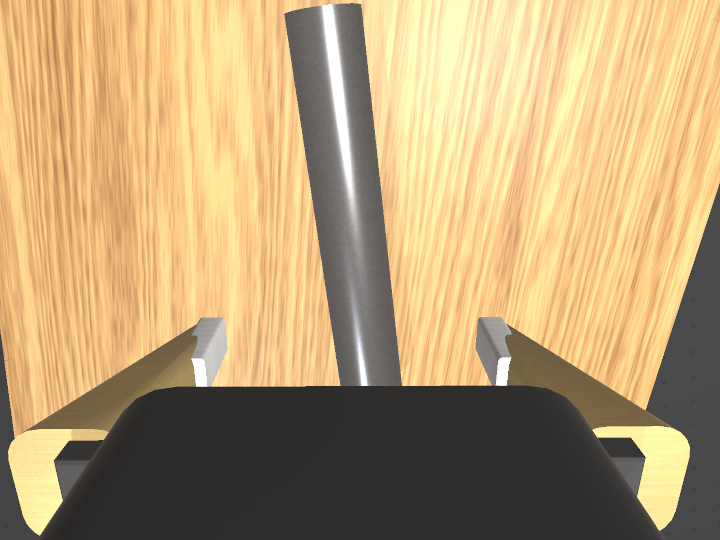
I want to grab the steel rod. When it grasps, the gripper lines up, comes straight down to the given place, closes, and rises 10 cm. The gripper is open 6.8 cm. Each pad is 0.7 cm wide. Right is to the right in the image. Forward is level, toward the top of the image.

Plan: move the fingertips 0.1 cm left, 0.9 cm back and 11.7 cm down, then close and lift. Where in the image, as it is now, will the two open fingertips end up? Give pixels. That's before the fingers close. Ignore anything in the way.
(277, 239) and (420, 239)

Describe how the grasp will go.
It slips out of the fingers as they lift.

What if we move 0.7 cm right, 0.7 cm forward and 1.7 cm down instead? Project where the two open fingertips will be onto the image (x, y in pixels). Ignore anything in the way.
(261, 287) and (489, 287)

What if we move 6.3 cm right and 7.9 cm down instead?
(423, 245) and (589, 245)
